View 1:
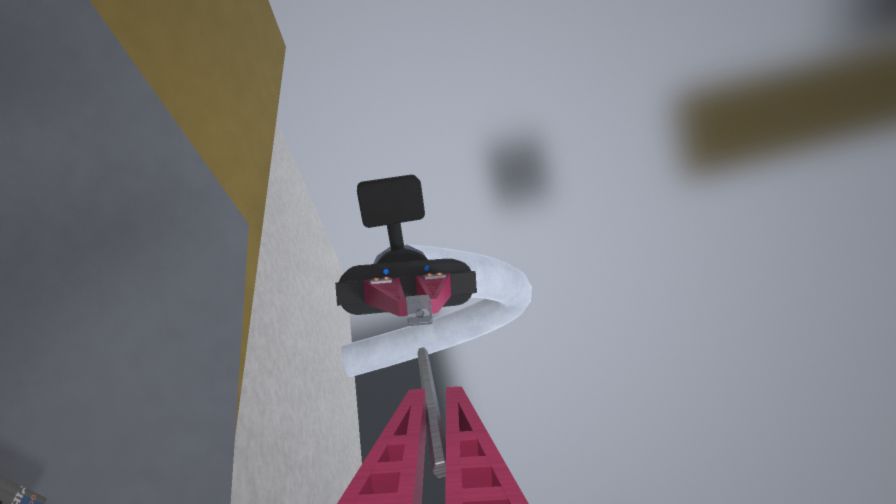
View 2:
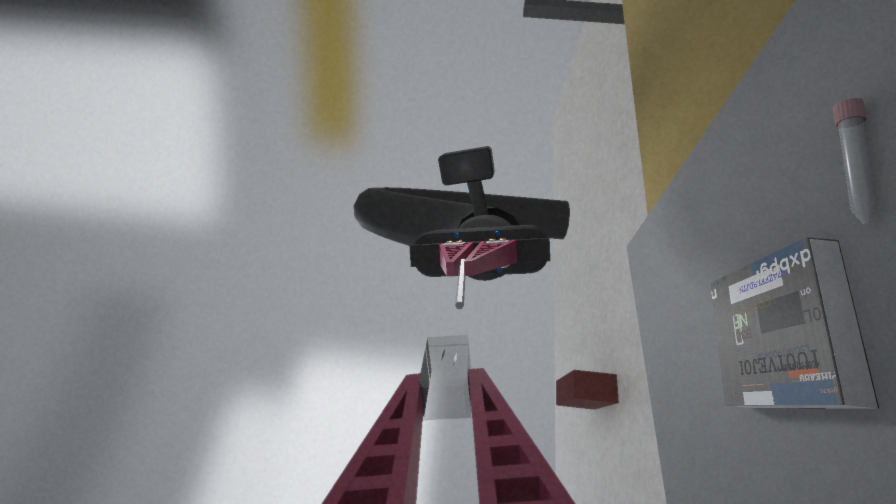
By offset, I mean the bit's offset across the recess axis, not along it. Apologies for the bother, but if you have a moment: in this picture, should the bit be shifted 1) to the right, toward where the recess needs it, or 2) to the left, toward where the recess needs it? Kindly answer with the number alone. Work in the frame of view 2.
2
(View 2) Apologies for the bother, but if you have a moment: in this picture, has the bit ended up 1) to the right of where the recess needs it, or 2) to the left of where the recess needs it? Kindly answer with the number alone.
1
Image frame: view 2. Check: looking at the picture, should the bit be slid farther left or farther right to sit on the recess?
Farther left
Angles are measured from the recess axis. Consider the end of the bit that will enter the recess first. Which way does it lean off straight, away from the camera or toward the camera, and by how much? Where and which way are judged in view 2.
Toward the camera, 3°
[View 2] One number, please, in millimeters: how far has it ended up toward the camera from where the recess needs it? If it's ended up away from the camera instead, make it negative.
-6 mm
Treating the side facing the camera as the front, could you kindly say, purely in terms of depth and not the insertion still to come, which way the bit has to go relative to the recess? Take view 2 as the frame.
Toward the front
